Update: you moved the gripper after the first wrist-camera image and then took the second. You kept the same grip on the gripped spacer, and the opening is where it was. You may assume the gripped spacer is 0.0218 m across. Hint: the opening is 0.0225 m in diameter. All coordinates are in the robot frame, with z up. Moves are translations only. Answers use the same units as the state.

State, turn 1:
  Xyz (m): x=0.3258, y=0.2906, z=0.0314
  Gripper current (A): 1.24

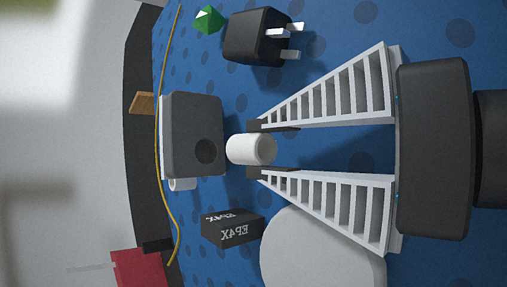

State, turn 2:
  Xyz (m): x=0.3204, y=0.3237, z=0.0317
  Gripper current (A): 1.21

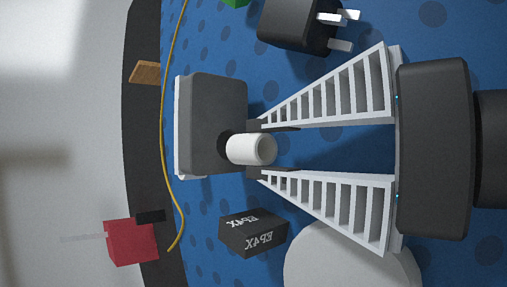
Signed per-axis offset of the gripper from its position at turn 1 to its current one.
x=-0.0054, y=0.0331, z=0.0003
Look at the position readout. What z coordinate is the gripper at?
0.0317 m
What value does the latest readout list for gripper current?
1.21 A
